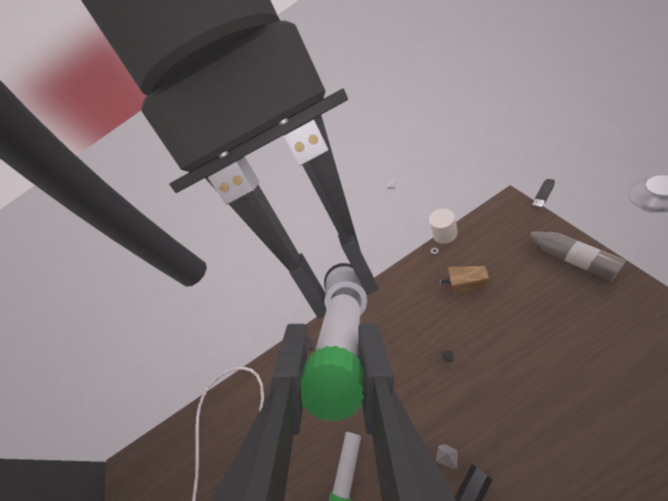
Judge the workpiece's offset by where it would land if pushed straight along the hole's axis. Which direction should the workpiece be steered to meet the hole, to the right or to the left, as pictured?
It should be steered to the right.
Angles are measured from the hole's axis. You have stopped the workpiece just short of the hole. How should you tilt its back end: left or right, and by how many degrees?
Right, 6°
